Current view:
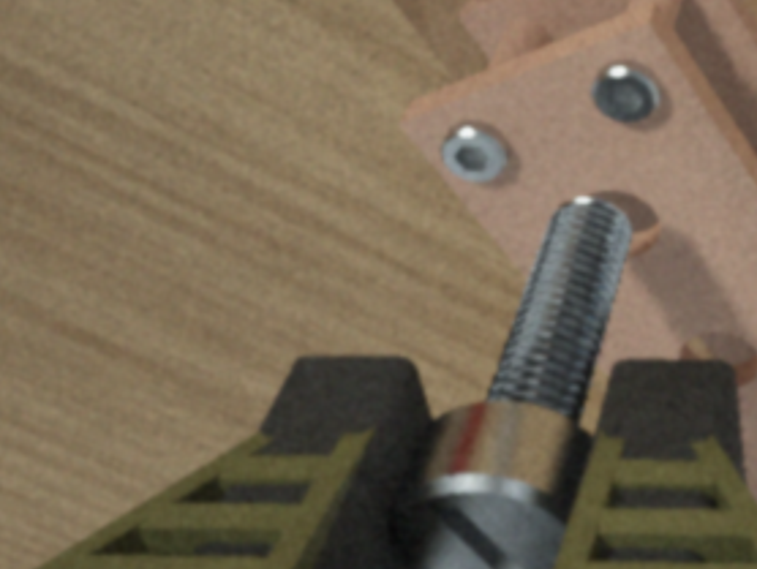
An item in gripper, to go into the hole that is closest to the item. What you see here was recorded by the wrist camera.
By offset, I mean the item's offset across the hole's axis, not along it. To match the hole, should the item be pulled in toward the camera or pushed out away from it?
Pushed out
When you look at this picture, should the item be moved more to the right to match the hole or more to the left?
right
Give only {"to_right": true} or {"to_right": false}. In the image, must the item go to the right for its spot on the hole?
{"to_right": true}
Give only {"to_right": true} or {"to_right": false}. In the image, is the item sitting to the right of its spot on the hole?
{"to_right": false}
